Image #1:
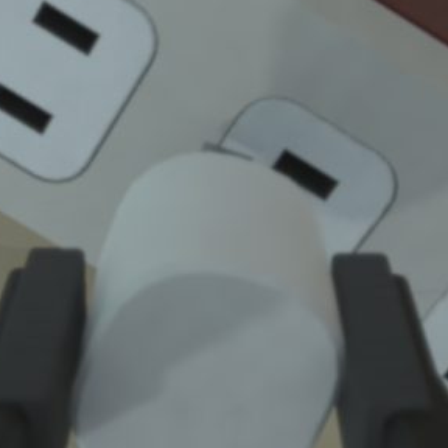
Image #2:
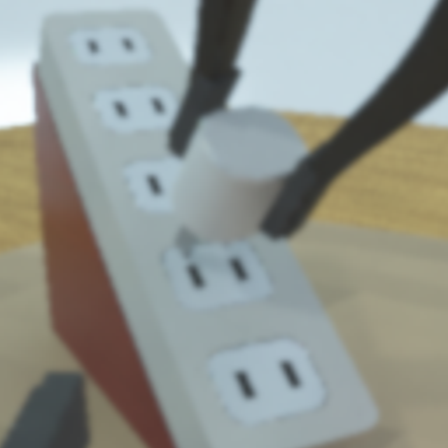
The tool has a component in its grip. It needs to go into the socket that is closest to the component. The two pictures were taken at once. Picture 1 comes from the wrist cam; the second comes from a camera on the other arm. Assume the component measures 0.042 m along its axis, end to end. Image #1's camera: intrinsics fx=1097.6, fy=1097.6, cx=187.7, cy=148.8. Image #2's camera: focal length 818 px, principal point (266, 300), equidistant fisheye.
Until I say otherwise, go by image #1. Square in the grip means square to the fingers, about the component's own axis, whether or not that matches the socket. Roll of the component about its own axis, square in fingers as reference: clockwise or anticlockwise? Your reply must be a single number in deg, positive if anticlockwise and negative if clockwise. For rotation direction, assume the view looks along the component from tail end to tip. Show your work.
Across its tip, its midline runs from (185, 189) to (232, 204)
Square in the fingers, that would run from (183, 196) to (233, 197)
So it's rolled about 19° clockwise
Answer: -19
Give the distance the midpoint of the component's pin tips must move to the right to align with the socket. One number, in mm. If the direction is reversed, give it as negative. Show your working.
Tip at (208, 197), socket at (278, 212)
Gap along the axis ≈ 2.2 mm
Pushed straight in, it lands at (211, 189)
Its miss has a component of 70.5 px to the left
Scale that way ≈ 7.87 px/mm
Offset = 70.5 / 7.87 = 9.0 mm
Answer: 9.0
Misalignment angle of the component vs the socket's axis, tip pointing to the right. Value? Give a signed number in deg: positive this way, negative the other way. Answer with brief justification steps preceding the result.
Tip at (208, 197)
30 mm back along its center line: (206, 325)
If it were straight, that would be at (167, 323)
The difference has a component of 38.8 px to the right
At about 9.94 px/mm, that's 38.8 / 9.94 = 3.9 mm
Its tail end leans asin(3.9 / 30) = 7° that way, so its tip points to the left
Answer: -7
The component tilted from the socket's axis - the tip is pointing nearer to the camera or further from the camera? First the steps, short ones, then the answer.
If it were straight, the component would be seen about 27° from end-on
It's seen about 25° from end-on
Its tail end leans 27 - 25 = 2° nearer to the camera, so its tip points further from the camera
Answer: further
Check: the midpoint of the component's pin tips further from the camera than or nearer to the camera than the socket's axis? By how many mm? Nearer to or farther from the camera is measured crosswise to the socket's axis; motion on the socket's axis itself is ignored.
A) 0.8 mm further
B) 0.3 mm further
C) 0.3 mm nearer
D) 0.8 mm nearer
D
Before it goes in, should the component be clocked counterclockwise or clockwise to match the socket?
clockwise
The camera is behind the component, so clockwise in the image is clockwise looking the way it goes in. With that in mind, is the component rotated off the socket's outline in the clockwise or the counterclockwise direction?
It's rotated off in the counterclockwise direction.
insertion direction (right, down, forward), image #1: [0.16, -0.39, 0.91]
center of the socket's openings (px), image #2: (217, 272)
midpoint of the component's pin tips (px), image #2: (200, 244)
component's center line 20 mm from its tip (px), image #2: (224, 198)
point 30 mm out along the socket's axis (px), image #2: (244, 194)
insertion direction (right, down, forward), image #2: [-0.26, 0.61, 0.75]
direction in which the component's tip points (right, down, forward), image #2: [-0.36, 0.53, 0.77]
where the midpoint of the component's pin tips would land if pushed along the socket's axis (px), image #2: (198, 249)
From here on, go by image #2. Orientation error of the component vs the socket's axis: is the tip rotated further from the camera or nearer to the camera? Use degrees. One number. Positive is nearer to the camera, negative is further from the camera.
-3
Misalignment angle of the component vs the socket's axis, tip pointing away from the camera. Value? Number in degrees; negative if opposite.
3
